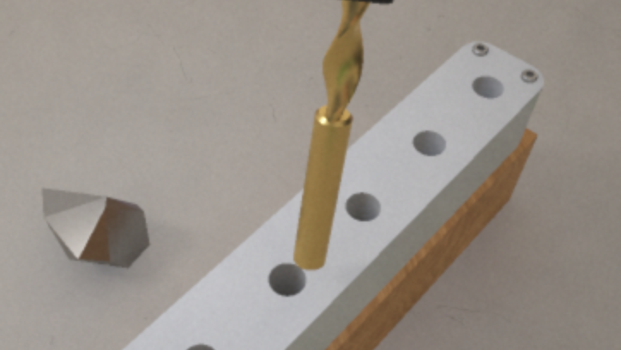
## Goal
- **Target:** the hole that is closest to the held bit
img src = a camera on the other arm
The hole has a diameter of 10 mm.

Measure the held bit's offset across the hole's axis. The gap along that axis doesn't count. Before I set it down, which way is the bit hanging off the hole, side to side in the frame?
Right

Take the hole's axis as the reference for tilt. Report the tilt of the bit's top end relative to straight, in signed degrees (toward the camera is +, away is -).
-15.1°

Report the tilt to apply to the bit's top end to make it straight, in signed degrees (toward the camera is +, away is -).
+15.1°

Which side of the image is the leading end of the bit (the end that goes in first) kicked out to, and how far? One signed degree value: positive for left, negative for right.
4.9°

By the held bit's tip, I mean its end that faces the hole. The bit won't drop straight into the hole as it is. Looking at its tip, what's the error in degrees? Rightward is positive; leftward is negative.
-4.9°

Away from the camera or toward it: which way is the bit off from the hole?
away

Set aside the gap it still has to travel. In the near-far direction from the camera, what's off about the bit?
It's too far from the camera.

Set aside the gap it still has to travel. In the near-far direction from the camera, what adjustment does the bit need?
Move it nearer the camera.
